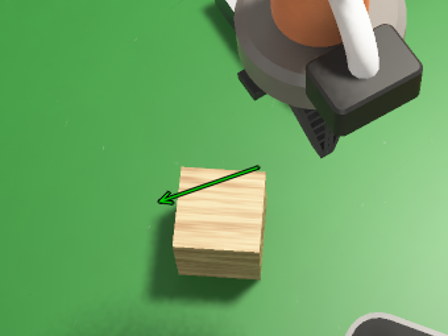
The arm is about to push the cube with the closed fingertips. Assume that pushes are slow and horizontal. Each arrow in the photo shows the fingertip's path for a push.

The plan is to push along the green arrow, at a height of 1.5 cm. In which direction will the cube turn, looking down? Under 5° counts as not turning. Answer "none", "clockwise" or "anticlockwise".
anticlockwise
